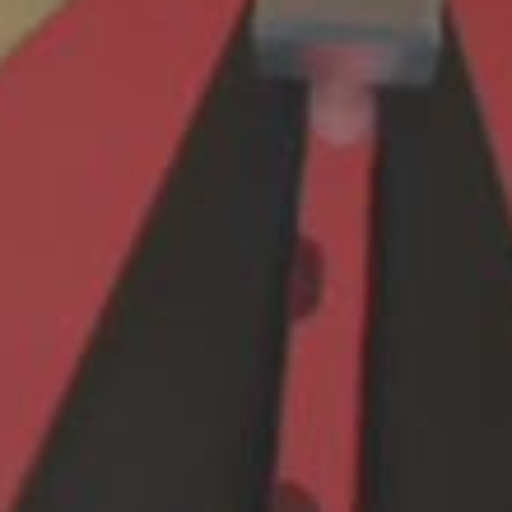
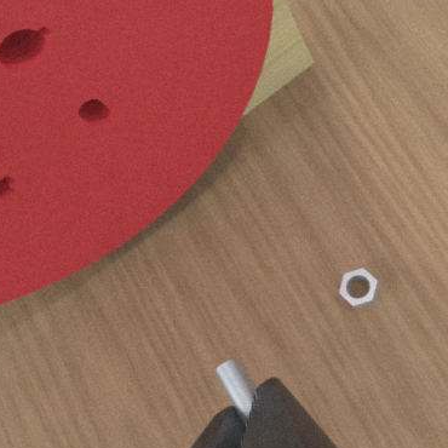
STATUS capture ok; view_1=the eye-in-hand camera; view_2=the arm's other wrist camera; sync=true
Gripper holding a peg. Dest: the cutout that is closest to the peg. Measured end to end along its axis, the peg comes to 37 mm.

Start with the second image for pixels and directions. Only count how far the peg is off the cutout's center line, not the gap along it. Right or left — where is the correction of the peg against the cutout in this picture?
Right

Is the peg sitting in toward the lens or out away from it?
out

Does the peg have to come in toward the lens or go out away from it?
in

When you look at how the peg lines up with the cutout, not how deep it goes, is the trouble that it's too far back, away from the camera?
Yes
